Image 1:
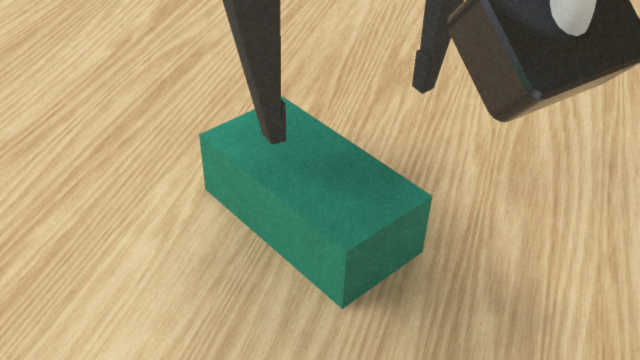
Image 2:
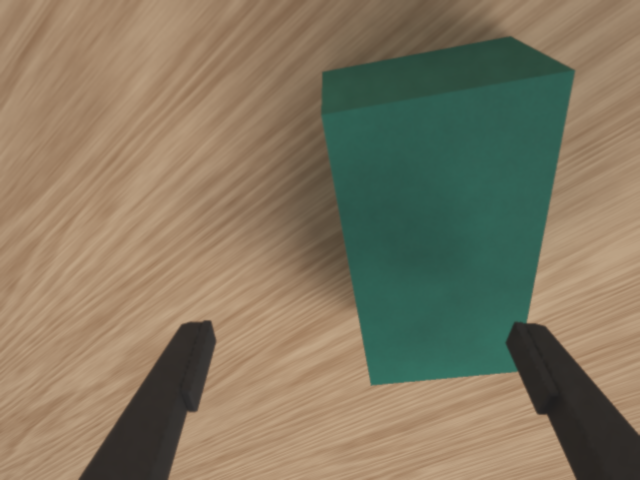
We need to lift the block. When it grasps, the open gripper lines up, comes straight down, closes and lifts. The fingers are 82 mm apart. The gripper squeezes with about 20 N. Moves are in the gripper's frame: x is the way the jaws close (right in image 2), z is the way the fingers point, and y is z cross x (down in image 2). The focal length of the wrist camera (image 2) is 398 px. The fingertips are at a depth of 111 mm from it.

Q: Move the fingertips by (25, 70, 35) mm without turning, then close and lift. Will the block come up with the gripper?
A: No

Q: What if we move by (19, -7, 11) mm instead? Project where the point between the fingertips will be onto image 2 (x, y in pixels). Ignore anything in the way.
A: (426, 284)

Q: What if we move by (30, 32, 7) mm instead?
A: (442, 376)

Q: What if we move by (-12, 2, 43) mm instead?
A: (318, 243)

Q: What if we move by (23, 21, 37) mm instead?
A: (410, 291)
